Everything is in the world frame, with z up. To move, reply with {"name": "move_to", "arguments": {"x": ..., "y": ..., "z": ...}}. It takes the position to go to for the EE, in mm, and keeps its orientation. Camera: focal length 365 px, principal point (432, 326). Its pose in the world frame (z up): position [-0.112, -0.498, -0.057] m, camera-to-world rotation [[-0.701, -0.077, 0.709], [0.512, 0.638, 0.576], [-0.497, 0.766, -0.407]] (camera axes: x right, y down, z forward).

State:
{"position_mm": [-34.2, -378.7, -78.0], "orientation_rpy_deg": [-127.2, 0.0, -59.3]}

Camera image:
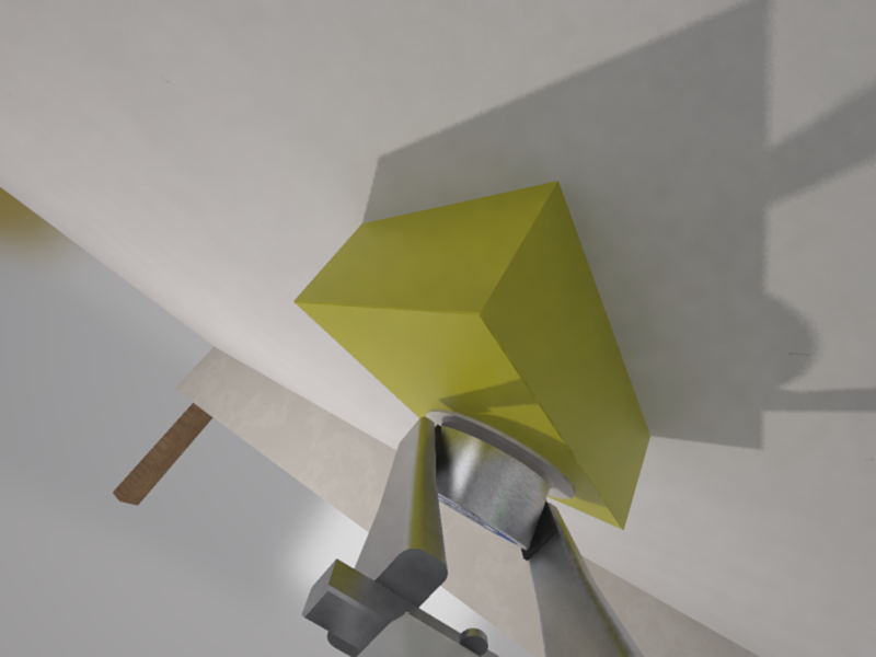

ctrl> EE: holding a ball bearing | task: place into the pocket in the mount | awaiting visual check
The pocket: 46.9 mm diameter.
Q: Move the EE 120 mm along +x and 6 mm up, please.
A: {"name": "move_to", "arguments": {"x": 85.8, "y": -378.7, "z": -72.0}}
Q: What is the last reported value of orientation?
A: [-127.2, 0.0, -59.3]
